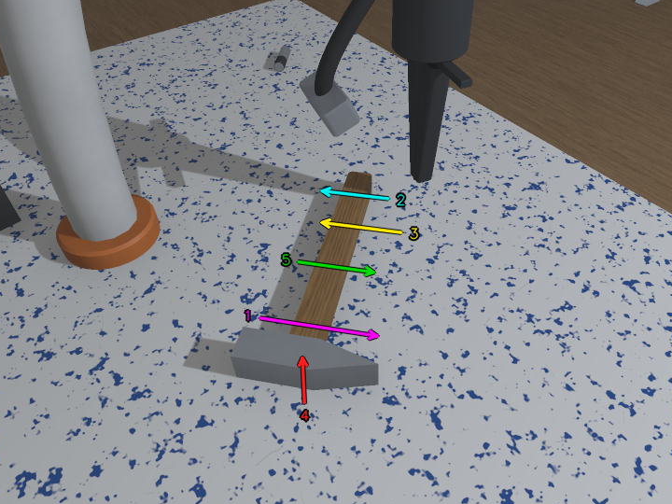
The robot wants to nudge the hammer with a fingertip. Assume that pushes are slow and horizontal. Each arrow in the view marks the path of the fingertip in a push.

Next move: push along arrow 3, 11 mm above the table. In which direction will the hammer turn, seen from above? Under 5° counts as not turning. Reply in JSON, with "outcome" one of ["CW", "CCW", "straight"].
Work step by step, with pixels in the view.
The push goes from (401, 232) to (322, 222).
In the view, it goes mostly left.
The center of mass is at (300, 346).
The push's line passes above the center of mass.
Pushing left, above the center of mass, turns it counterclockwise.
Answer: {"outcome": "CCW"}
